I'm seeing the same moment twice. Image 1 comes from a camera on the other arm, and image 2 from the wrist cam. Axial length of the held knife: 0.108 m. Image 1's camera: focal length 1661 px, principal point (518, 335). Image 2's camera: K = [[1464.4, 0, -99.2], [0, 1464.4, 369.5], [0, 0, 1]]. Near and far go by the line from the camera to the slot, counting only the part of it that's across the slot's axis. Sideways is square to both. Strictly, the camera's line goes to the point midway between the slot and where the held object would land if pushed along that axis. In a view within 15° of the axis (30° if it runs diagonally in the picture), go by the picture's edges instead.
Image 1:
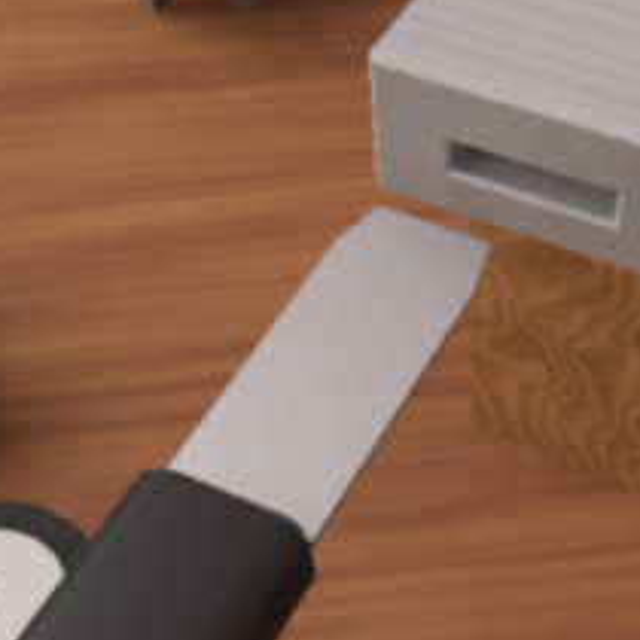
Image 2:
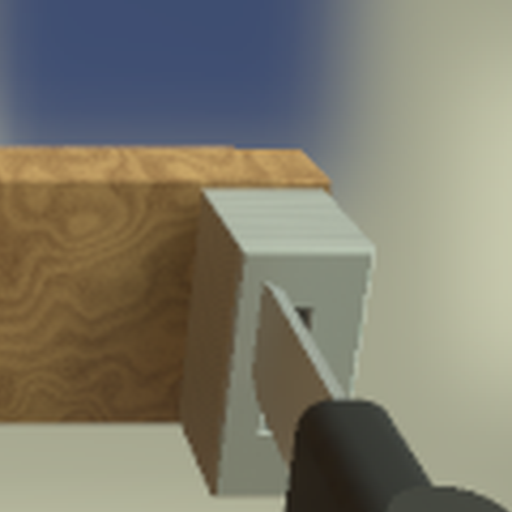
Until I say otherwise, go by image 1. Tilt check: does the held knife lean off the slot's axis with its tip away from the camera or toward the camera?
toward
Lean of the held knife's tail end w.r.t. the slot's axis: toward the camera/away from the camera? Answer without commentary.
away
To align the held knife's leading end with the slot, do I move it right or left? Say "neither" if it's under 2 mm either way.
right
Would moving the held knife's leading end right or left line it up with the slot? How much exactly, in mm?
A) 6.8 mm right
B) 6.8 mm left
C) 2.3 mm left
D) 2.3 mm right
A
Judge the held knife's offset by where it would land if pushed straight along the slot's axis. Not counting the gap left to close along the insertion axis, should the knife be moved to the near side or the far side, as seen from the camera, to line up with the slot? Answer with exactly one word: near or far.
near
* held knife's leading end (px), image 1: (434, 227)
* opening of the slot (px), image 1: (530, 183)
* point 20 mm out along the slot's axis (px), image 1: (459, 290)
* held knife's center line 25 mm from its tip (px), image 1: (336, 368)
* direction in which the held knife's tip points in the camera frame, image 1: [0.43, -0.70, 0.58]
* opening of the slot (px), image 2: (285, 373)
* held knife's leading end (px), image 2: (259, 328)
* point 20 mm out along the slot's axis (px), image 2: (318, 428)
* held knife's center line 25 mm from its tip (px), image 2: (294, 394)
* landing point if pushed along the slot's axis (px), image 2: (251, 314)
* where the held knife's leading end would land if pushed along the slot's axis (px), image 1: (453, 199)
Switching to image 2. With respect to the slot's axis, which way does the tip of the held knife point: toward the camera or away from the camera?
away
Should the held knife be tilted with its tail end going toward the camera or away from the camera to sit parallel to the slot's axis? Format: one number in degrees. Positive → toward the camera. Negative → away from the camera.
-2
